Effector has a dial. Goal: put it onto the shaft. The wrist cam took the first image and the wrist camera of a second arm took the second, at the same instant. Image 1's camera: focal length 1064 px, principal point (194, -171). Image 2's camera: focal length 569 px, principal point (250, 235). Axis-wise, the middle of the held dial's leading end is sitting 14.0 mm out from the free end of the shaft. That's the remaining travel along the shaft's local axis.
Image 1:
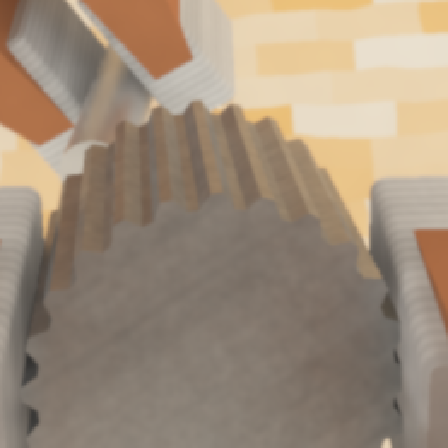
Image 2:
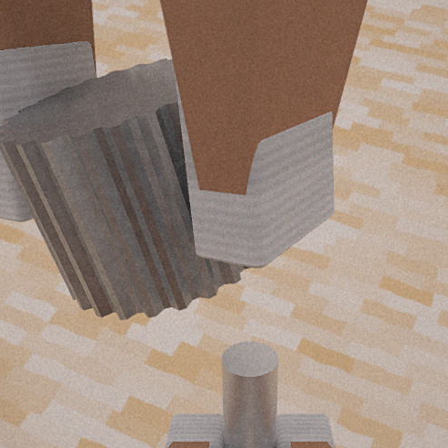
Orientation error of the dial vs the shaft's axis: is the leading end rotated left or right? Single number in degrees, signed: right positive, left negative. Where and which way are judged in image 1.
-6
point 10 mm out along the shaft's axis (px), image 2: (250, 299)
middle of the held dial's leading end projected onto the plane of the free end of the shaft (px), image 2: (177, 332)

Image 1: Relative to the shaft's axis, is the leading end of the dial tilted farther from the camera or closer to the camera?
farther

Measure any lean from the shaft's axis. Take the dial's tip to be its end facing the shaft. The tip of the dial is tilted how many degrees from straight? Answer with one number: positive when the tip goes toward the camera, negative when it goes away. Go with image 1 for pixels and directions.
-13°

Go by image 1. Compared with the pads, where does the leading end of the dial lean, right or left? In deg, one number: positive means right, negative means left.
-4
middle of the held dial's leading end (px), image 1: (197, 250)
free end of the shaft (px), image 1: (94, 174)
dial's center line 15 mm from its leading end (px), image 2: (137, 157)
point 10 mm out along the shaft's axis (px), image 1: (76, 226)
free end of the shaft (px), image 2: (250, 358)
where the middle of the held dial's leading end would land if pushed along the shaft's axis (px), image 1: (209, 172)

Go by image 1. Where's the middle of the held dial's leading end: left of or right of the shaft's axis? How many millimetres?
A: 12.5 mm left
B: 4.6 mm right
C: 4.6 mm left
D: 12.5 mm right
D

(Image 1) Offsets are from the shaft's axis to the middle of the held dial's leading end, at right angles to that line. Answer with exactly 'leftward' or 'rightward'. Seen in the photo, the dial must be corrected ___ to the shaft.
leftward
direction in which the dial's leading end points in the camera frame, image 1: [-0.06, -0.04, 1.00]
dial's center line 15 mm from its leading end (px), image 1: (209, 327)

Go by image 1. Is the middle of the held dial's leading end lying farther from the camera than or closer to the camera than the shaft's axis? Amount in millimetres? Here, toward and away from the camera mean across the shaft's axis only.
3.8 mm closer

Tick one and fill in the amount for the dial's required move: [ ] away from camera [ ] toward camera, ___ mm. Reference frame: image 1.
Away from camera, 3.8 mm
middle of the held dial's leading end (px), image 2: (171, 252)
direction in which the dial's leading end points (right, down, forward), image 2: [0.24, 0.84, 0.48]
